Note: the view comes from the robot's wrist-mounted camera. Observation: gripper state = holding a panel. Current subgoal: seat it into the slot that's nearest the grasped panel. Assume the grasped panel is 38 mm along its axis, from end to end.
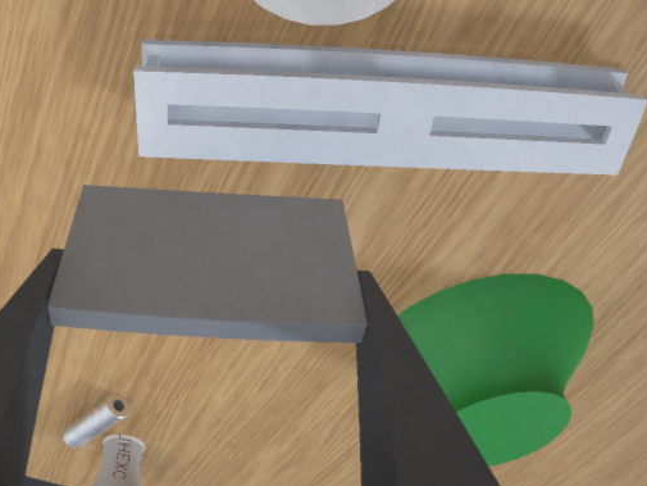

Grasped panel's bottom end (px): (212, 201)
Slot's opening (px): (274, 118)
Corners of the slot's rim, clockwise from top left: (166, 104), (381, 113), (377, 133), (167, 124)
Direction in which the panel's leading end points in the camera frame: [0.05, -0.54, 0.84]
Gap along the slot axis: 42.6 mm
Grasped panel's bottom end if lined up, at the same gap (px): (278, 226)
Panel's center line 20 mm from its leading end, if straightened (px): (207, 267)
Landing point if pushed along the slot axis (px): (219, 96)

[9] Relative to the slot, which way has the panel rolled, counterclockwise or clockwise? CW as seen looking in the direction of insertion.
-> Clockwise

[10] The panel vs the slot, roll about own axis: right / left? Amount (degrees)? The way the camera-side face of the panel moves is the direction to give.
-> 2° right

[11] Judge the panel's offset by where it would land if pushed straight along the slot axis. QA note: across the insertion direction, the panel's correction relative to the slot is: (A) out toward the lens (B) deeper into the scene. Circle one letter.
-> B

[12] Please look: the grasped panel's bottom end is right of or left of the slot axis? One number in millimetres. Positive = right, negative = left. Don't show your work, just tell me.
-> -14.9

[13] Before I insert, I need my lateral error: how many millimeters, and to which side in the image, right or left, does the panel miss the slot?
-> 14.9 mm, left

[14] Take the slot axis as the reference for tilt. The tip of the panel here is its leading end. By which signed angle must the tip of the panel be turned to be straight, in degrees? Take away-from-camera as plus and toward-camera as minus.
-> -4°

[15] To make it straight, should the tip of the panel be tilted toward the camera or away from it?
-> The tip should be tilted 4° toward the camera.
